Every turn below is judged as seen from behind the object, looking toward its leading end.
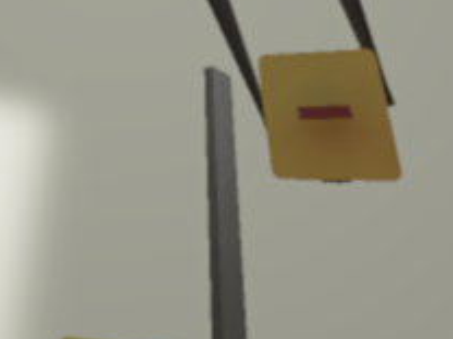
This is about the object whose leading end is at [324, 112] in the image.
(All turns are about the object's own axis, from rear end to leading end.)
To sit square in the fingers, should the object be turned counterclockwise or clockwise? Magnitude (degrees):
clockwise, 12.4°
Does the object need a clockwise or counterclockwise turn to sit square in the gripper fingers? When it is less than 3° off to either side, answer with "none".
clockwise
